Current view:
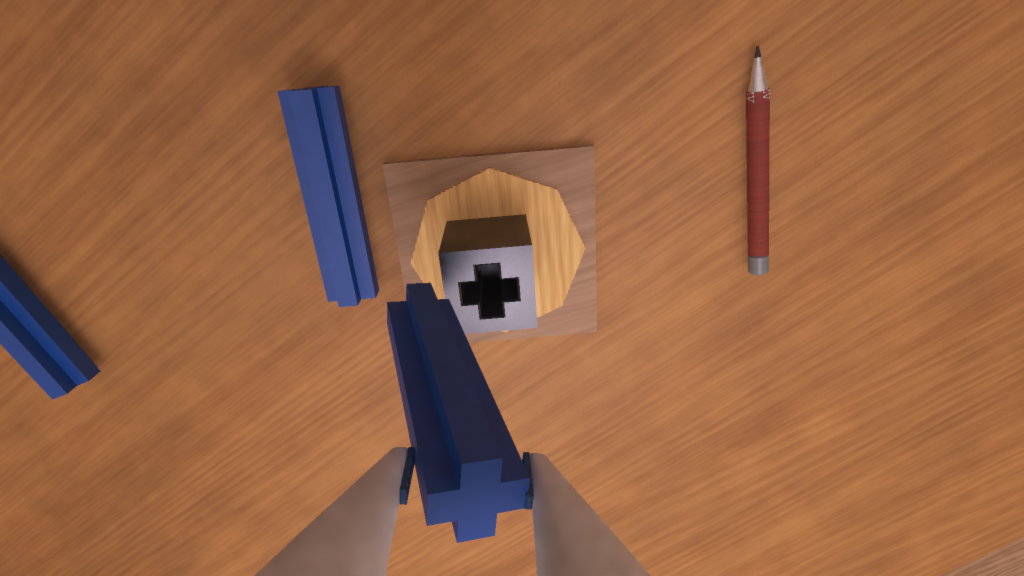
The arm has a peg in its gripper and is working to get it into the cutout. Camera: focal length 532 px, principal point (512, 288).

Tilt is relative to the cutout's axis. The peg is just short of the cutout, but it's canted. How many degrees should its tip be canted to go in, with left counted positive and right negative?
-15°
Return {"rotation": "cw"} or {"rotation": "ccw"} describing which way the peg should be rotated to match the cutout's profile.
{"rotation": "ccw"}
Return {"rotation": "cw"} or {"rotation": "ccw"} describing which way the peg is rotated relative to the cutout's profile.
{"rotation": "cw"}
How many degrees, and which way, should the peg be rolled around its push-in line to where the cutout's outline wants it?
9° counterclockwise.
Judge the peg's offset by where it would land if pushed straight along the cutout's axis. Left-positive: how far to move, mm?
-29.9 mm
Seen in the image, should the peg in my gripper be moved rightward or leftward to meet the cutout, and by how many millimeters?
Rightward, 29.9 mm
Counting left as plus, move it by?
-29.9 mm
